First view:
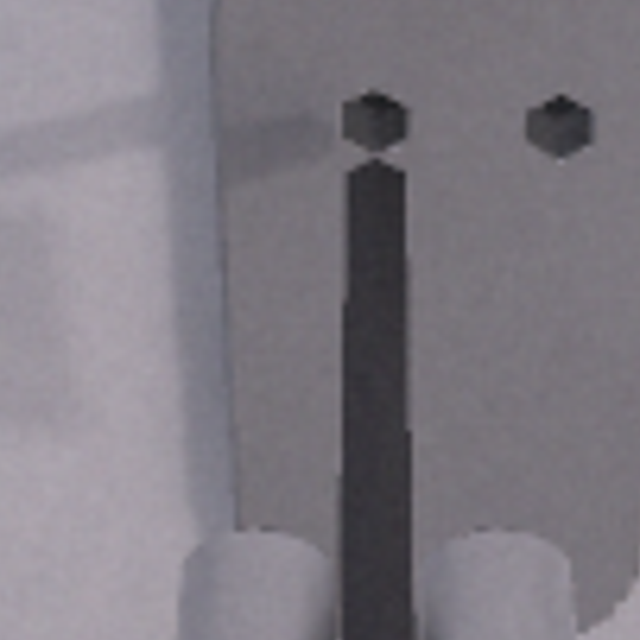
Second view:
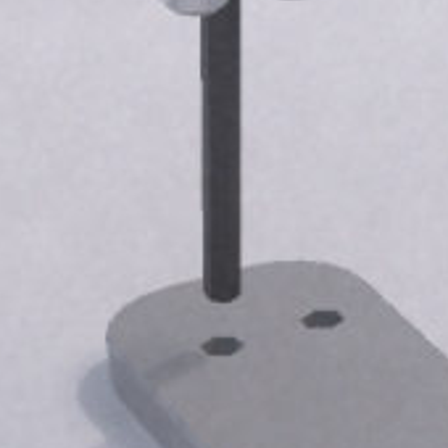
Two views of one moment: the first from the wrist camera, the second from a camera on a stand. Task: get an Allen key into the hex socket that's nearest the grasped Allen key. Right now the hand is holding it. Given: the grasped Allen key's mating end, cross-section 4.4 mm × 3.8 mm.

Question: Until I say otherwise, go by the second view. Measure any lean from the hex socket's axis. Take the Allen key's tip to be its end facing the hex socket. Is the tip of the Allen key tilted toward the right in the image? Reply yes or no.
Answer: no
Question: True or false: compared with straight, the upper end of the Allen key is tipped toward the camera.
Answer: True
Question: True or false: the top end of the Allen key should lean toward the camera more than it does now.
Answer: False
